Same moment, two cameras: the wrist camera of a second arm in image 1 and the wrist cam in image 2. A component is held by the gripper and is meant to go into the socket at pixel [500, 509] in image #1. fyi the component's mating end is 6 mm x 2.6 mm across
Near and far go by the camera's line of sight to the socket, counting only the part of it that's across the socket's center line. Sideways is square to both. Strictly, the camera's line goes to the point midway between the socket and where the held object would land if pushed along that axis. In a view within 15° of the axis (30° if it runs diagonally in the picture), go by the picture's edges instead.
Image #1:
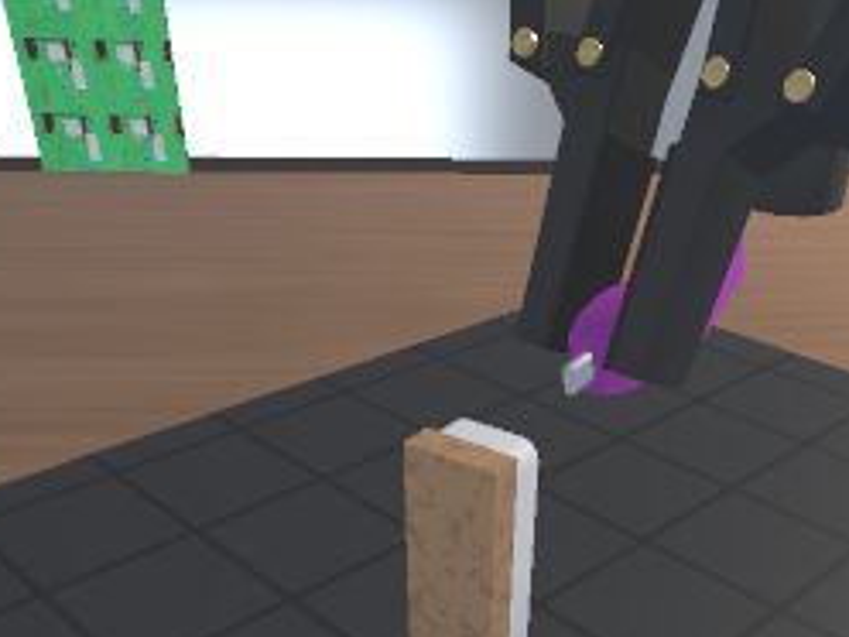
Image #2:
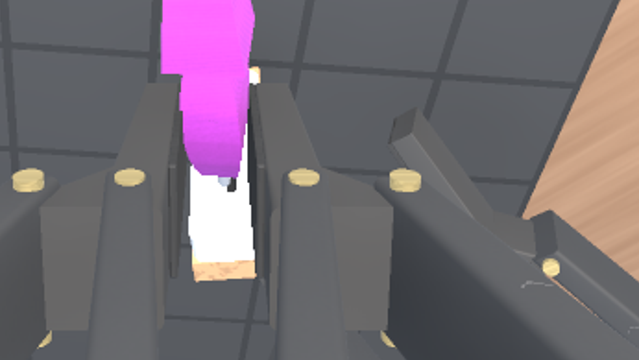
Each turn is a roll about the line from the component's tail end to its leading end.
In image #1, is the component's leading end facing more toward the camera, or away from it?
Toward
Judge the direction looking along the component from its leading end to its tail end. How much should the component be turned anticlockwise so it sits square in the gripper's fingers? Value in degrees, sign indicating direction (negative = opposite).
-8
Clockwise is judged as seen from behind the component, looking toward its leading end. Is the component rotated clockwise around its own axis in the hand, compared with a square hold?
Yes
